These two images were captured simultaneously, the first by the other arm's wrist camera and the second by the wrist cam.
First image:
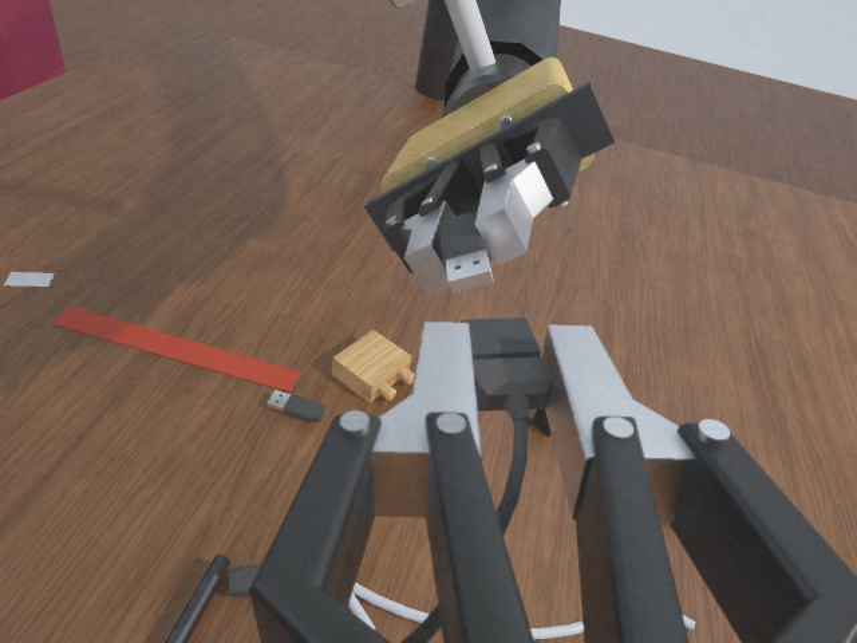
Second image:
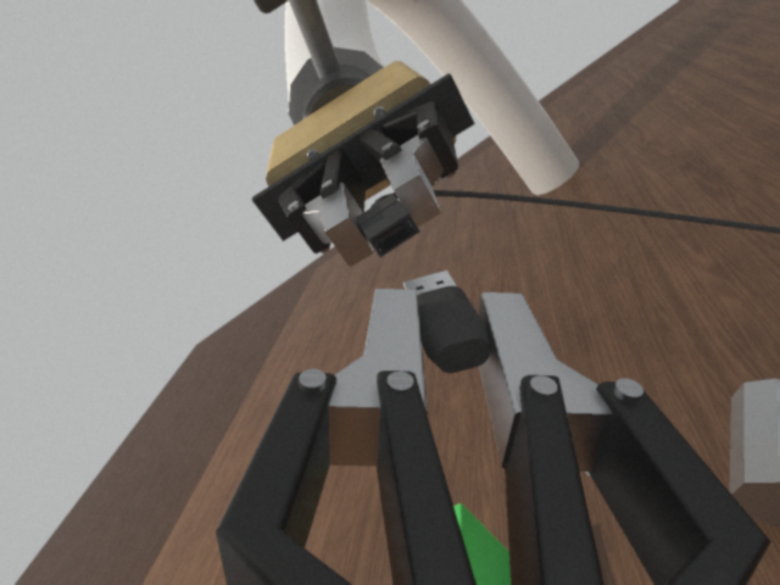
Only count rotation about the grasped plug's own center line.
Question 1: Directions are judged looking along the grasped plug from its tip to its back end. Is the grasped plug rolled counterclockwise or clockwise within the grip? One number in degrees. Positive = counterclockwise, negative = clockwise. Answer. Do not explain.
-15
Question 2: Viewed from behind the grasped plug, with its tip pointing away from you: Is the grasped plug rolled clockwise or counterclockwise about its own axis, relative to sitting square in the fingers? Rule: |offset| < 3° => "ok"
counterclockwise
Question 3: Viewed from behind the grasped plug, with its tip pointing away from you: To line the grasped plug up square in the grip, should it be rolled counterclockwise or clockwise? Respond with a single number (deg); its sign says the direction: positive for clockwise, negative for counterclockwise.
15
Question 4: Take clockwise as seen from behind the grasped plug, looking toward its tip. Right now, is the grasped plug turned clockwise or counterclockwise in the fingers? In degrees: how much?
counterclockwise, 15°
